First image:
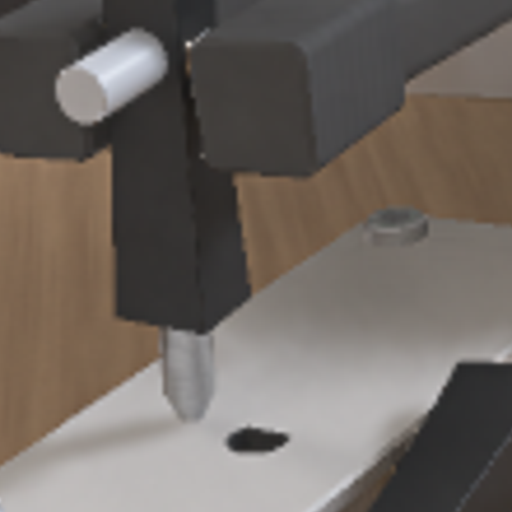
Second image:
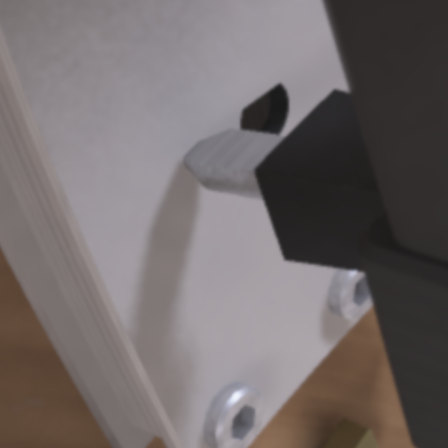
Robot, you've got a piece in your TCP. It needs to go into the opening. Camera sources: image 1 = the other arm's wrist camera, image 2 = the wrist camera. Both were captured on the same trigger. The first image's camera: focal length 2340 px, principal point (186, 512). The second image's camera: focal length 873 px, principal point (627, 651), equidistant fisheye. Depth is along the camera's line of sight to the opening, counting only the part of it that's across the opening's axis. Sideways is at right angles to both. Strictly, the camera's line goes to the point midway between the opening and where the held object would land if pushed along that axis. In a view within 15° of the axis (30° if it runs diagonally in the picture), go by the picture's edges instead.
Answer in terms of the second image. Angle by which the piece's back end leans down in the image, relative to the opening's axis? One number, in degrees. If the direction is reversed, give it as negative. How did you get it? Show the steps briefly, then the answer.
Leading end at (193, 155)
10 mm back along its center line: (309, 174)
If it were straight, that would be at (302, 180)
The difference has a component of 7.4 px up in the image
At about 15.79 px/mm, that's 7.4 / 15.79 = 0.5 mm
Its back end leans asin(0.5 / 10) = 3° that way, so its leading end points down in the image
Final answer: -3
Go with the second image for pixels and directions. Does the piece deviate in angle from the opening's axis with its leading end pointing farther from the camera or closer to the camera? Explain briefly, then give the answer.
Leading end at (193, 155)
10 mm back along its center line: (309, 174)
If it were straight, that would be at (302, 180)
The difference has a component of 5.0 px farther from the camera
At about 9.45 px/mm, that's 5.0 / 9.45 = 0.5 mm
Its back end leans asin(0.5 / 10) = 3° that way, so its leading end points closer to the camera
Final answer: closer
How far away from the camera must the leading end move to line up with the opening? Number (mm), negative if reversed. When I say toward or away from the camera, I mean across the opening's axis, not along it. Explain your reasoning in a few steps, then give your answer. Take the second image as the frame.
The second image: leading end at (193, 155), opening at (265, 114)
The first image: leading end at (191, 416), opening at (257, 439)
Let g be the gap along the axis, d the offset away from the second image's camera, and s the offset downward in the second image
s ≈ 3.9 mm
In the second image it looks -4.2 mm out along the axis: 0.76 g + 0.65 d - 0.02 s = -4.2
In the first image it looks 2.6 mm out along the axis: 0.9 g - 0.43 d - 0.09 s = 2.6
Solving: g = 0.2 mm, d = -6.5 mm
Final answer: +6.5
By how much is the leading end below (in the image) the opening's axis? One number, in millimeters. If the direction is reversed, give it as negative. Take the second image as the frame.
+3.9
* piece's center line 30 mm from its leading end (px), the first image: (164, 69)
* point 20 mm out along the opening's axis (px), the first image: (227, 207)
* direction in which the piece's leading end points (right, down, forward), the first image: [0.07, 0.86, 0.50]
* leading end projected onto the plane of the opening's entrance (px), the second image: (190, 154)
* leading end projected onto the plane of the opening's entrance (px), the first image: (192, 418)
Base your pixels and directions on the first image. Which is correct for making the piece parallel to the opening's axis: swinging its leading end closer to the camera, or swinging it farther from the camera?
closer
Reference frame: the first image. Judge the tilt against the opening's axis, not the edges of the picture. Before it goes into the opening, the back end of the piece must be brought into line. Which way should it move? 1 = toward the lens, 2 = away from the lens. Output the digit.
2
